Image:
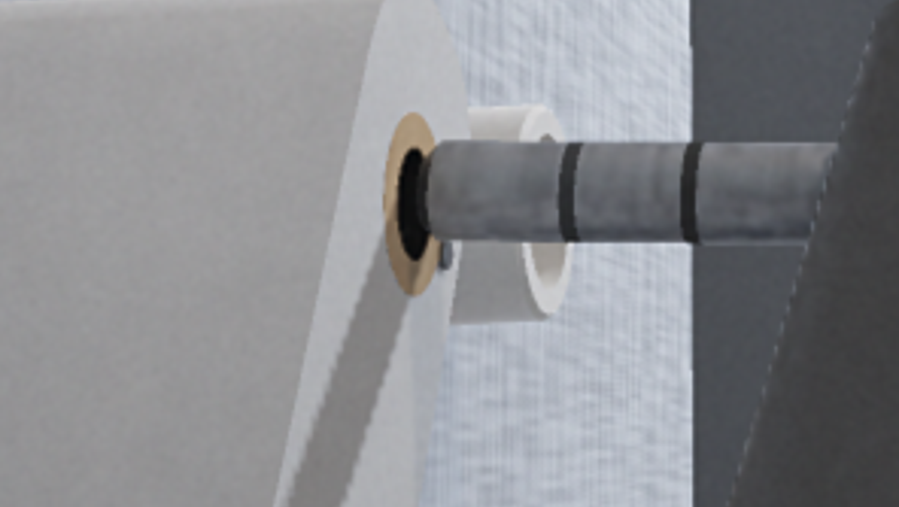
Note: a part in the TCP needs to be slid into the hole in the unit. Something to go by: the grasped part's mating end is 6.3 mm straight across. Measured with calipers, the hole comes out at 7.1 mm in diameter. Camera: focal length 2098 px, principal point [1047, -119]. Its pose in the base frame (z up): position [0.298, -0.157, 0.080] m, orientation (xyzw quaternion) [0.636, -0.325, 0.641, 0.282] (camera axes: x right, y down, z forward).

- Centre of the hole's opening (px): [414, 203]
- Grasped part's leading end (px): [427, 190]
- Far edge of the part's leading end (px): [437, 190]
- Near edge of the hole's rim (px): [395, 205]
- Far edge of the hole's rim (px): [432, 202]
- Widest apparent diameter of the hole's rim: 114 px
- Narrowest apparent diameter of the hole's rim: 37 px
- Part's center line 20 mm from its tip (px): [744, 192]
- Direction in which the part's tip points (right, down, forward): [-1.00, -0.01, 0.00]

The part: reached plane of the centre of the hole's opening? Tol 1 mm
Yes
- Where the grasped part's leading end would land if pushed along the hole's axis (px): [422, 190]
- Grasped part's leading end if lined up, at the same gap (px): [419, 203]

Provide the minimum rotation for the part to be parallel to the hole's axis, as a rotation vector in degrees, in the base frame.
[-3, 2, 0]

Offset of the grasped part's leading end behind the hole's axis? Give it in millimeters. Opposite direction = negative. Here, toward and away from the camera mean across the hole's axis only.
2

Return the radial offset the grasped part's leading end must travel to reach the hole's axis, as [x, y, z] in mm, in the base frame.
[-1.5, 0.9, 0.0]

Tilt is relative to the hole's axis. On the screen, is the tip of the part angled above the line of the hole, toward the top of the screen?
Yes

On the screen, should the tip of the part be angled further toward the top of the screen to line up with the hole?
No

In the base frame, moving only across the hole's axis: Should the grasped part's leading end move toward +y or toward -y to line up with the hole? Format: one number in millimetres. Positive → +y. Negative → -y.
1
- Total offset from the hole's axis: 2 mm
